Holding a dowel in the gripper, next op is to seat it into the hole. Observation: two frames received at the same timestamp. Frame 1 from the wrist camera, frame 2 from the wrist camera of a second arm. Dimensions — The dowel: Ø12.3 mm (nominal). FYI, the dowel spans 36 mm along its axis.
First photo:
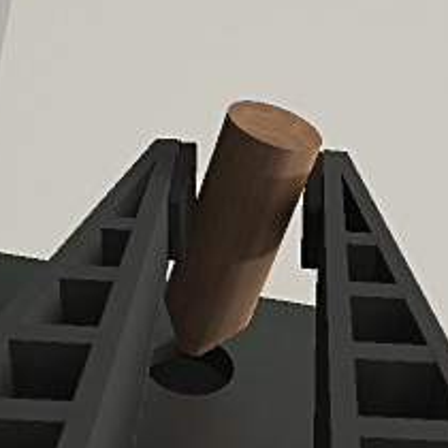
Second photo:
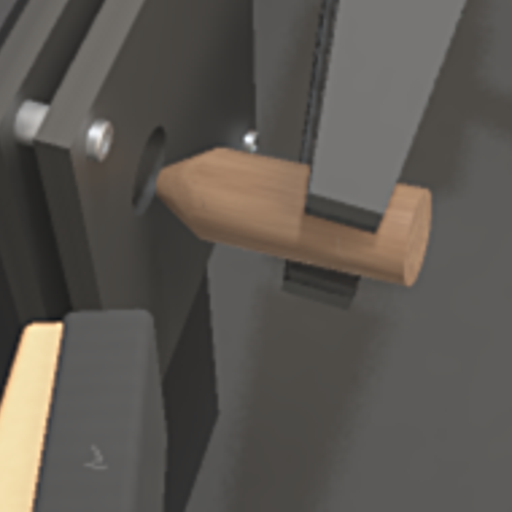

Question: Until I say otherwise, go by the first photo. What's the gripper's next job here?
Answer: Swing the dowel's rear end 8.0 deg left and 2.8 deg towards the camera, pivoting on its tip. Move the dowel 1.2 mm towards the camera. Then slide it straight in.
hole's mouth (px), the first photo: (189, 364)
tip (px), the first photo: (191, 346)
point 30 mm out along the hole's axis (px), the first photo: (225, 180)
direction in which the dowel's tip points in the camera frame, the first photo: [-0.36, 0.83, 0.43]
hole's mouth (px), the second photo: (149, 170)
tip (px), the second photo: (162, 182)
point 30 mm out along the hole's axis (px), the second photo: (364, 225)
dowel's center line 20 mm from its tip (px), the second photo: (301, 212)
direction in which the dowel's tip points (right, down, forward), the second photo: [-0.93, -0.15, 0.34]
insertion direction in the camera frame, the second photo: [-0.96, -0.21, 0.20]
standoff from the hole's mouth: 2.3 mm
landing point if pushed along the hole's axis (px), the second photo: (146, 178)
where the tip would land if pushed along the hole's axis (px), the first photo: (189, 358)
